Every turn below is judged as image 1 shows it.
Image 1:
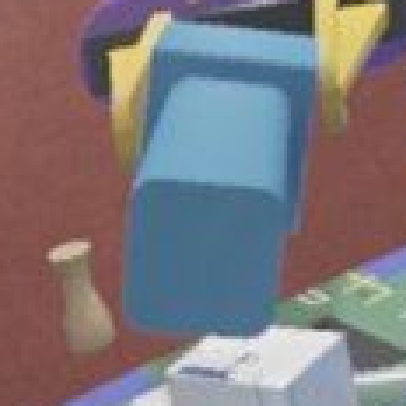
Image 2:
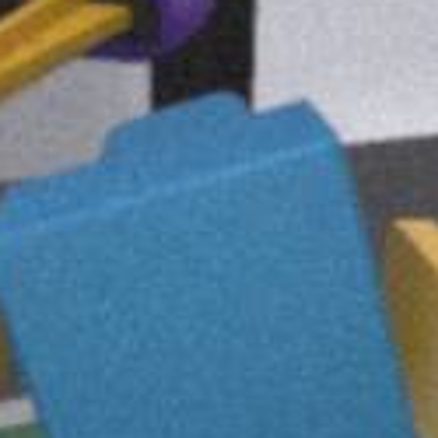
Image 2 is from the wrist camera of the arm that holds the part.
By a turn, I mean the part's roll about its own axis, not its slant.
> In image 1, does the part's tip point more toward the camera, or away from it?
toward

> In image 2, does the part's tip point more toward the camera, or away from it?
away

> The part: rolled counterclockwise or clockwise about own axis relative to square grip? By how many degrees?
17 deg clockwise
